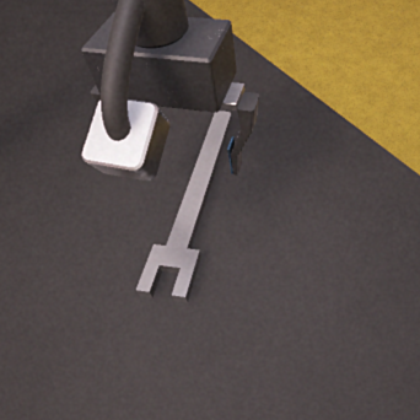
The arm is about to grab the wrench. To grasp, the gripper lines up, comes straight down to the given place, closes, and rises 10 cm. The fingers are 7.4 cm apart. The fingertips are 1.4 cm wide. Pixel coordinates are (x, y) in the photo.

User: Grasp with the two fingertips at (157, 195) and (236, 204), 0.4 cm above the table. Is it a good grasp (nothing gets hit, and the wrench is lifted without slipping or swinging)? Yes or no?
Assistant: Yes
